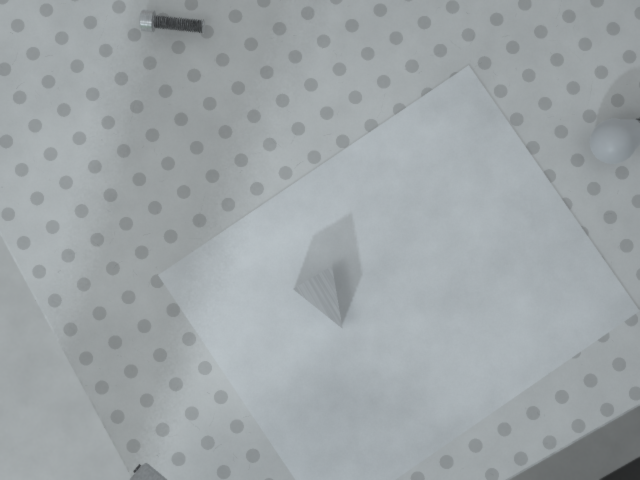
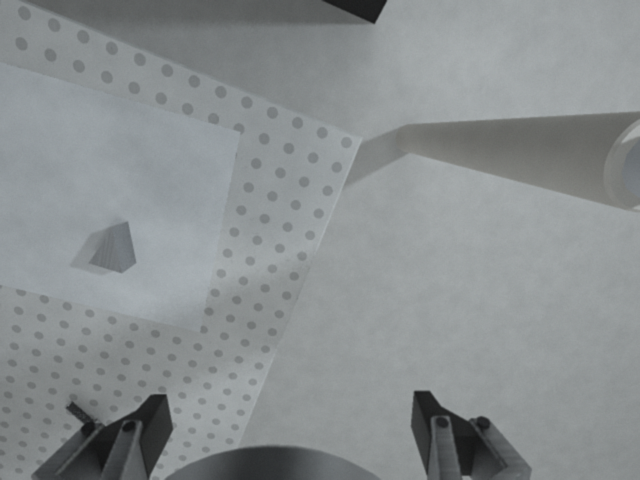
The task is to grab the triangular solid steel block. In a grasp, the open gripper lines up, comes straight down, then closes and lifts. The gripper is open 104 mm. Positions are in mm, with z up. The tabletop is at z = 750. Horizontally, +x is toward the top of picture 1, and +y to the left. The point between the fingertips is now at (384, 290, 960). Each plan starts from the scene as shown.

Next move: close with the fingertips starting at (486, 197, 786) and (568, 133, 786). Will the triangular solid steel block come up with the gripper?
No.

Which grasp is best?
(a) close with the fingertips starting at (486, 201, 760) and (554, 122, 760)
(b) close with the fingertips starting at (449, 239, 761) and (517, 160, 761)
(a)

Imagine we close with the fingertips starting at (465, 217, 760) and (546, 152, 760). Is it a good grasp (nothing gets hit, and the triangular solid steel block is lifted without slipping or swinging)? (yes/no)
yes

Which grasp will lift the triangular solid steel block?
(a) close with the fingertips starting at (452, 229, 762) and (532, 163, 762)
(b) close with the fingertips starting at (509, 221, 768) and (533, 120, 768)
(b)
